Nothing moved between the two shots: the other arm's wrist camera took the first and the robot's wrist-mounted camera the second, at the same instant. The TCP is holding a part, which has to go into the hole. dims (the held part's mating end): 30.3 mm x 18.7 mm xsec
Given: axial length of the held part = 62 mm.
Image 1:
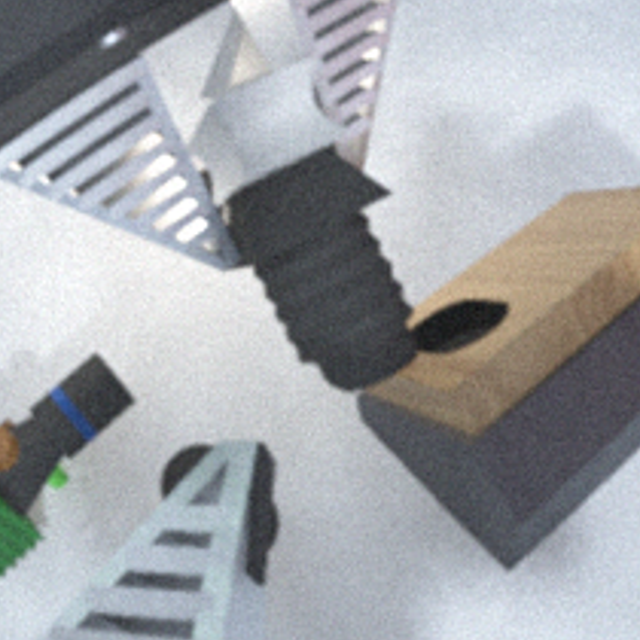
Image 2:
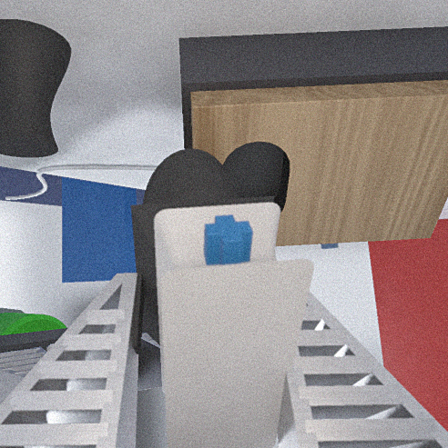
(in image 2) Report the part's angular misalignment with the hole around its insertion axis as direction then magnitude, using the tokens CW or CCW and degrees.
CW 2.9

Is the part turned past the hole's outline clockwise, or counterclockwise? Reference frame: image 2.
clockwise

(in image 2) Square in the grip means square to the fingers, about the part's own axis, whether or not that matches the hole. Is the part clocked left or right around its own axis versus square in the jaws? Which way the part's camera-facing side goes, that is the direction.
right

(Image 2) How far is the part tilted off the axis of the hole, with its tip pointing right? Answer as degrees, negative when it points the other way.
-6.2

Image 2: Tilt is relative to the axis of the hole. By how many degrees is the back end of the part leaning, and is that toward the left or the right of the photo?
6.2°, toward the right.

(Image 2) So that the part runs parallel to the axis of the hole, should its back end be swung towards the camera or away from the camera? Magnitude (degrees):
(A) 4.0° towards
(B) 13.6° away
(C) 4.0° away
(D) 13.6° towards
C

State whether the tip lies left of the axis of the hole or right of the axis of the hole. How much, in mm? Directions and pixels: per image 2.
left, 21 mm

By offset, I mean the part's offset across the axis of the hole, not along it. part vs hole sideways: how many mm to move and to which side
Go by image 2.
21 mm, right
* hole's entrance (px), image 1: (454, 325)
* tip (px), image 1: (372, 368)
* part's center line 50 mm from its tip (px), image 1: (266, 160)
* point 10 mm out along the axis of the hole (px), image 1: (433, 288)
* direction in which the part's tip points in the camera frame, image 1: [0.43, 0.88, 0.21]
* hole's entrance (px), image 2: (254, 187)
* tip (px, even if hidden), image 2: (185, 197)
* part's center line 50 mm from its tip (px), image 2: (216, 325)
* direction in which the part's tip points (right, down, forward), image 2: [-0.15, -0.52, 0.84]
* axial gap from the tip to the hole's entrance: 3 mm
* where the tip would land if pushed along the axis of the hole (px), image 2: (184, 190)
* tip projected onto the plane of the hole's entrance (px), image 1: (380, 381)

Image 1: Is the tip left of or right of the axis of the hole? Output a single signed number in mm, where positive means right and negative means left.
-21
